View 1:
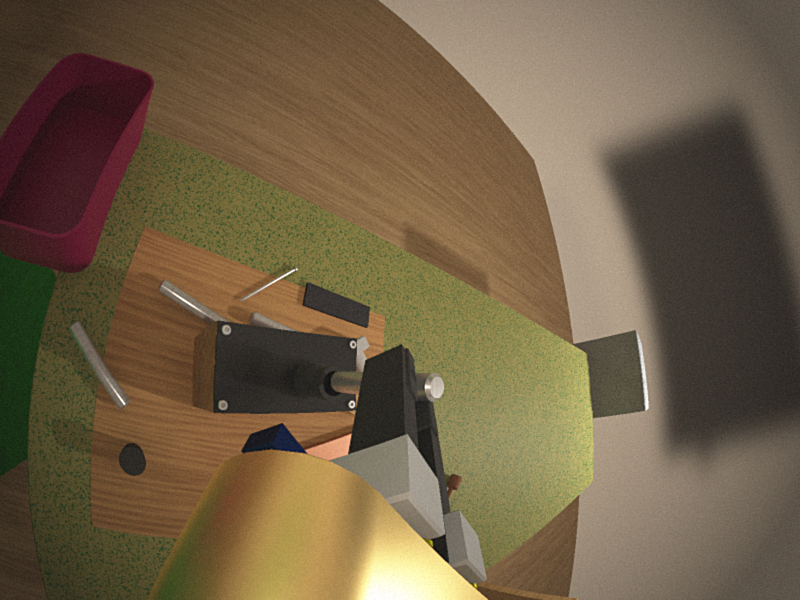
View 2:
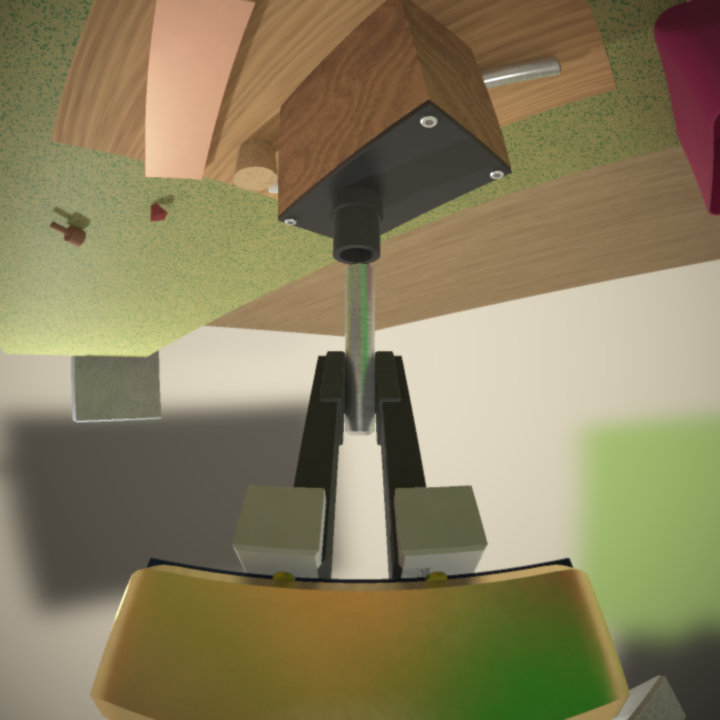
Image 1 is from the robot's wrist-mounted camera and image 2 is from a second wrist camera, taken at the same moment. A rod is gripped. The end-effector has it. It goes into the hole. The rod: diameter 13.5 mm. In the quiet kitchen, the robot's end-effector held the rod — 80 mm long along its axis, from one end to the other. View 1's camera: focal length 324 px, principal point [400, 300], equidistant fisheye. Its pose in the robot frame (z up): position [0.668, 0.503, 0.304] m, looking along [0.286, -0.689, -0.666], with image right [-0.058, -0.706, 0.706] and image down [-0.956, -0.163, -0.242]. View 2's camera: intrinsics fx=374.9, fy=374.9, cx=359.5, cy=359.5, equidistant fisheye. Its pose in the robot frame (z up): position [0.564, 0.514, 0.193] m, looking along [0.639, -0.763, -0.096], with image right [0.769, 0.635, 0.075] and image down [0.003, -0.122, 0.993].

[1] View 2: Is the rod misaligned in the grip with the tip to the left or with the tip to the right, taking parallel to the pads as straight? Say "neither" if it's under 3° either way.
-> neither
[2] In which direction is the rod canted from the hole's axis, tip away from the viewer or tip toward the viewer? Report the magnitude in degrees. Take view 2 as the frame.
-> 0°
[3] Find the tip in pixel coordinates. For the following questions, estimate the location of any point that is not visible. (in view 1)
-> [338, 381]
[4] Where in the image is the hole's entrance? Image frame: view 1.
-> [334, 383]
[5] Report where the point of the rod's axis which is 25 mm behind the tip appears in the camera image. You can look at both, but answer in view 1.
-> [362, 383]
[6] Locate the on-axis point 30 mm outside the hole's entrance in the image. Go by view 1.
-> [362, 386]
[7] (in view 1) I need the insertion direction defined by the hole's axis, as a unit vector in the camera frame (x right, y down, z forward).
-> [-0.71, 0.15, 0.69]
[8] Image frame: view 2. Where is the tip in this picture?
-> [360, 265]
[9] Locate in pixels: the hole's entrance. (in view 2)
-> [356, 255]
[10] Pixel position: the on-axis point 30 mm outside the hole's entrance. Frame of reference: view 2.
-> [356, 314]
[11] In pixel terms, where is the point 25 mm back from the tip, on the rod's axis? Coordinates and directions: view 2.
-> [360, 315]
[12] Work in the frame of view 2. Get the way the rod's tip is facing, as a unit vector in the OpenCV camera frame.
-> [0.00, -0.99, 0.16]
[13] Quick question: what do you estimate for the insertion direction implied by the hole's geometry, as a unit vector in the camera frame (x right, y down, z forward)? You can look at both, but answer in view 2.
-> [0.00, -0.99, 0.16]
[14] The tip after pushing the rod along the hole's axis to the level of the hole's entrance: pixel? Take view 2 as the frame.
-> [360, 256]
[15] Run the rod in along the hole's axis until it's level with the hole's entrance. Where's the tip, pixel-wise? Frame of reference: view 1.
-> [333, 381]
